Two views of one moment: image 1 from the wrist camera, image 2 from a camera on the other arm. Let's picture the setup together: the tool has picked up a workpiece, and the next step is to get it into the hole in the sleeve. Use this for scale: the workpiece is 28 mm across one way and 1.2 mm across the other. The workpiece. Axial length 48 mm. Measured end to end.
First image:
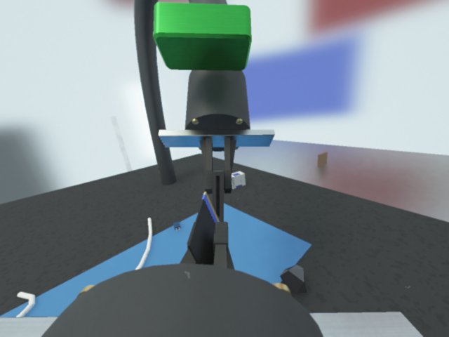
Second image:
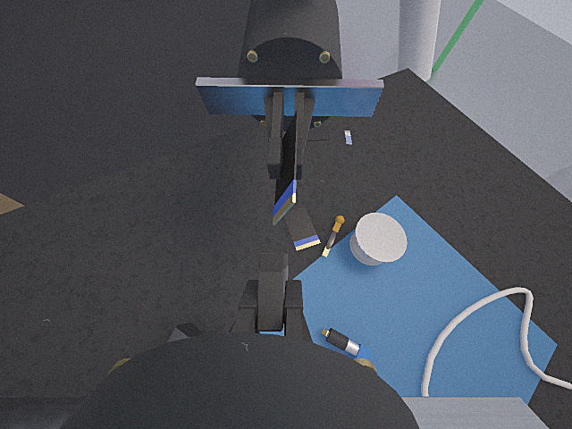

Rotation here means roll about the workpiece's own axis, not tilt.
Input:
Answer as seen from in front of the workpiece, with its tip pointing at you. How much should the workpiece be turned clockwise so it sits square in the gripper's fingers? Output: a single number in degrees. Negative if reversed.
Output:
-22

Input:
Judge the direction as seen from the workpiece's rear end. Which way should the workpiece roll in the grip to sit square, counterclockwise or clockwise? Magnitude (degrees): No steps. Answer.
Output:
clockwise, 22 degrees

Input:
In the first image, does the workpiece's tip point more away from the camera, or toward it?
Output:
away
